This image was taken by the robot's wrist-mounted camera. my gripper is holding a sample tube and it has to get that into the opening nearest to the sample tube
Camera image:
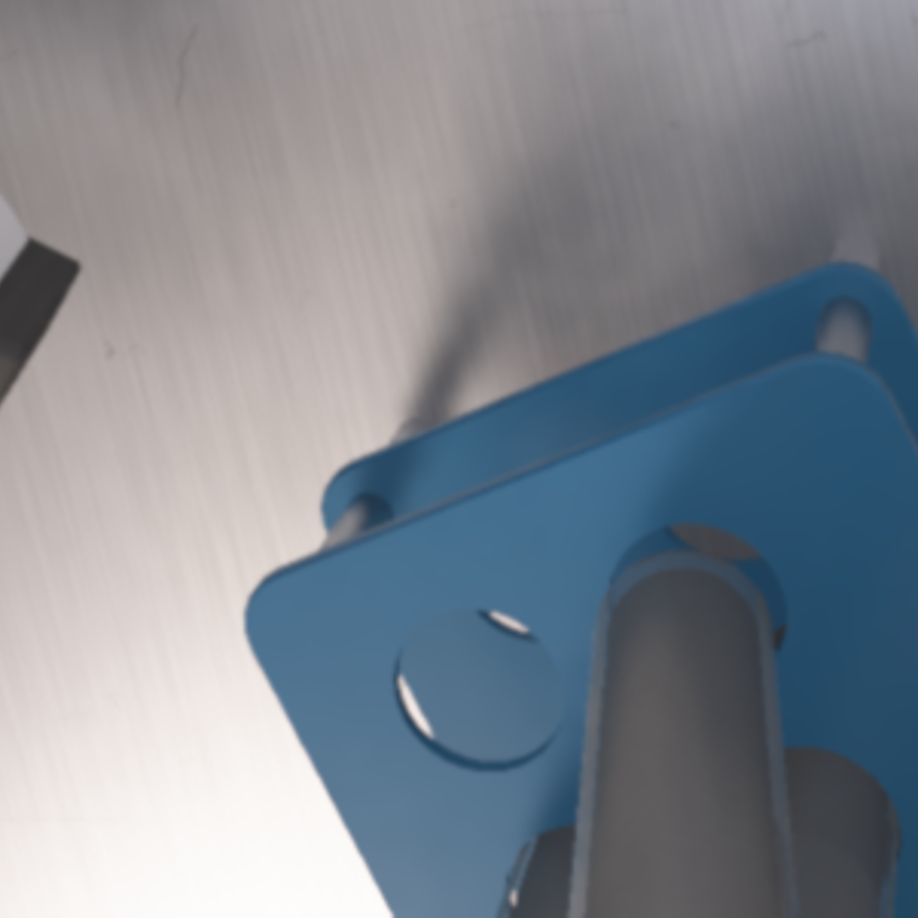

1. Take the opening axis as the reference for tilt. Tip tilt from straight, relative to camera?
5° away from the camera.

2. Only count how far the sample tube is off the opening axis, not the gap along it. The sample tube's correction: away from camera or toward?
Toward the camera.

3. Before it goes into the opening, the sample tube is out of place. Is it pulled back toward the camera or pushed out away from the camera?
Pushed out

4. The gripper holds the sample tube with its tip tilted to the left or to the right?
The tip is tilted to the left.

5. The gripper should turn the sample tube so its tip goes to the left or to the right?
So the tip goes to the right.

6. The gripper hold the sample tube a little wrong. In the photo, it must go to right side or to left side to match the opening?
Right side

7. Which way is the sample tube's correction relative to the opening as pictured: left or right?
Right

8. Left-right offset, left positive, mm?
1 mm
